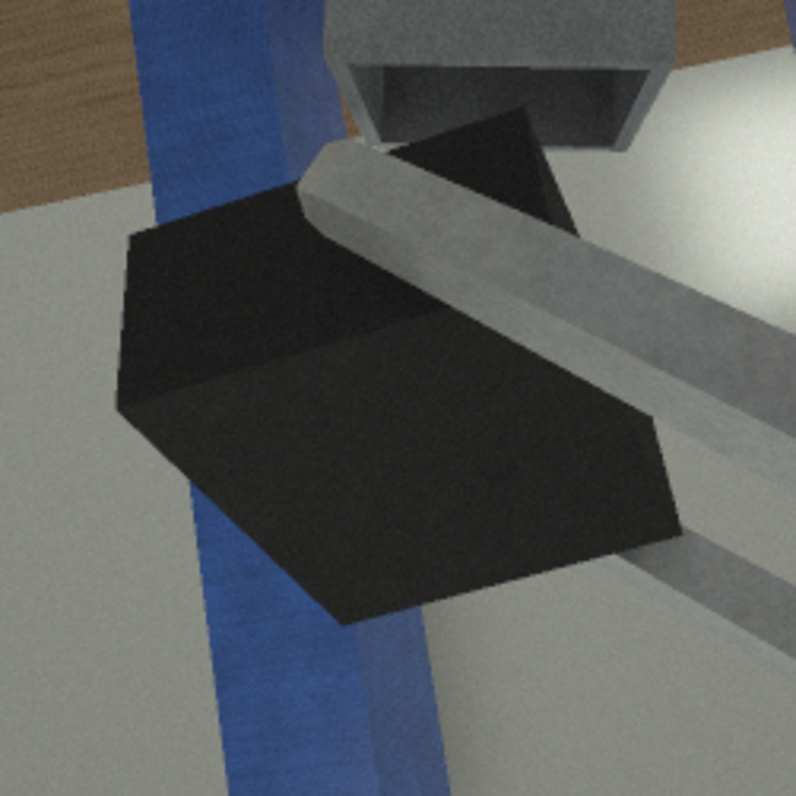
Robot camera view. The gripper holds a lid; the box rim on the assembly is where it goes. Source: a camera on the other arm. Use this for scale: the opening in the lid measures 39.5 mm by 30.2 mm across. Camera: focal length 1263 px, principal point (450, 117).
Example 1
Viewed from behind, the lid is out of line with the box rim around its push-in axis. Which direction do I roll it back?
Clockwise
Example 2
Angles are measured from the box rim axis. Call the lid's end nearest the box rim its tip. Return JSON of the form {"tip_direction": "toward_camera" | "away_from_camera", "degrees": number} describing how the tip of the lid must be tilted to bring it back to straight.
{"tip_direction": "toward_camera", "degrees": 33}
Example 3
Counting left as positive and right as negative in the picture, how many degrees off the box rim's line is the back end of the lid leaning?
-8°
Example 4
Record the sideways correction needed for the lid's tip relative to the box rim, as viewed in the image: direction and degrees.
Right, 8°
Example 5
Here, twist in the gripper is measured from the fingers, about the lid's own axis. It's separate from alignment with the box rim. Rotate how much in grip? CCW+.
-15°
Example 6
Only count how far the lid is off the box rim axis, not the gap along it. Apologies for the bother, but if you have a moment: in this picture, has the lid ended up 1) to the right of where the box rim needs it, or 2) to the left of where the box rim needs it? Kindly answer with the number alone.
2
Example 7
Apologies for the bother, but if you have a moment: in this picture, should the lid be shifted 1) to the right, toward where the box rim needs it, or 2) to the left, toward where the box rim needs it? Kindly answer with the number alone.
1
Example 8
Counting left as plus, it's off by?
7.3 mm
